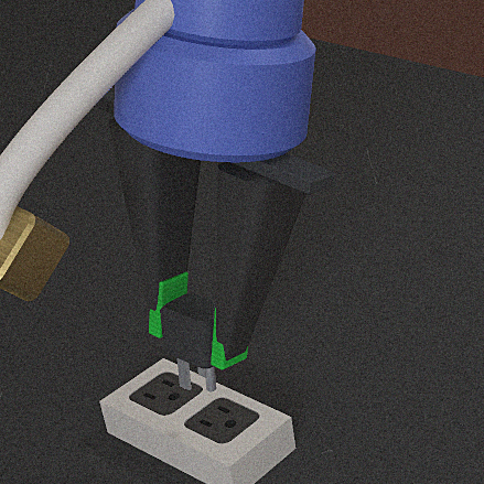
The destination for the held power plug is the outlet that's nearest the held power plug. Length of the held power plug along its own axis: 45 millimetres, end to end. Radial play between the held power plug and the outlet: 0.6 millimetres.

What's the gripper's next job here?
Tilt the held power plug's rear end 5° left and 4° to the near side, pivoting on its tip. Move the held power plug 6 mm right and 5 mm to the far side. Then push it straight in.

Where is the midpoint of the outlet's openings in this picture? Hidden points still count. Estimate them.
(222, 419)

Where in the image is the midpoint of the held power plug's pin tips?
(202, 385)

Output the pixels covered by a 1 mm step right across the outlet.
2.0

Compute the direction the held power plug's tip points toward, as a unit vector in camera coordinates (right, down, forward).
[-0.06, 0.88, 0.48]

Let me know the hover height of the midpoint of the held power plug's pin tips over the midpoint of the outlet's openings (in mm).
28 mm

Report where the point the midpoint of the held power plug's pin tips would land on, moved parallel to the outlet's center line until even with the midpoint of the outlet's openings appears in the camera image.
(211, 428)

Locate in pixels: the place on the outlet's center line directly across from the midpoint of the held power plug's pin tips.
(214, 377)

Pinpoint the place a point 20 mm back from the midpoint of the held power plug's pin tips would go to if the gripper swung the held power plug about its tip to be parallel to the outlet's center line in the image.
(196, 353)
